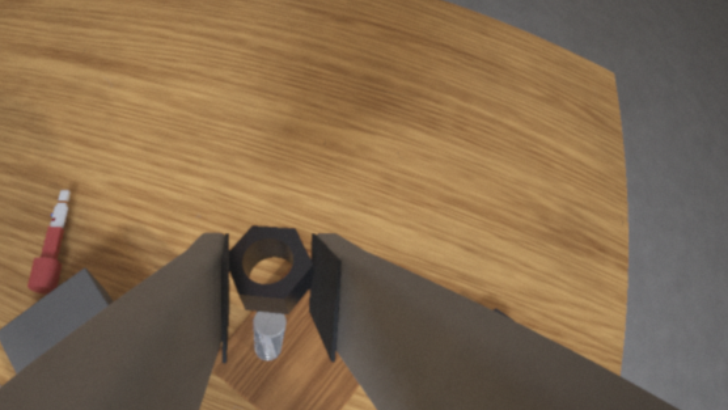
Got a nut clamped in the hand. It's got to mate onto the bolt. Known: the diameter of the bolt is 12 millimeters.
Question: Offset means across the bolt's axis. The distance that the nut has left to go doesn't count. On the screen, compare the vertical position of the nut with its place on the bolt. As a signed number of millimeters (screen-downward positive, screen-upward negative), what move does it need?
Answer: -1.6 mm
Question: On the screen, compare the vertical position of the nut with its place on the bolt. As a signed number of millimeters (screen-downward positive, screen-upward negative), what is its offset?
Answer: +1.6 mm
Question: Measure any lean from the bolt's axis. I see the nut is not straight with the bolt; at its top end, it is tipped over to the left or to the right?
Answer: It is tipped to the left.
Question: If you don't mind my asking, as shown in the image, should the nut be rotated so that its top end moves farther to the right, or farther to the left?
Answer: Its top end should move 8° farther to the right.
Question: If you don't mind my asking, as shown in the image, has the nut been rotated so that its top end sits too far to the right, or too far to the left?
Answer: Its top end sits 8° too far to the left.
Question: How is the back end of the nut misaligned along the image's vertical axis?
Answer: Tilted up
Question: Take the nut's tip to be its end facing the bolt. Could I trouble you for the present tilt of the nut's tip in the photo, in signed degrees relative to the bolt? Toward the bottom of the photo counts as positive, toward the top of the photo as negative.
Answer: +6°
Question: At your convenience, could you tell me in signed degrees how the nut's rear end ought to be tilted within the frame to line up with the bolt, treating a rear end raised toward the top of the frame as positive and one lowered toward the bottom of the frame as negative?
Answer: -6°
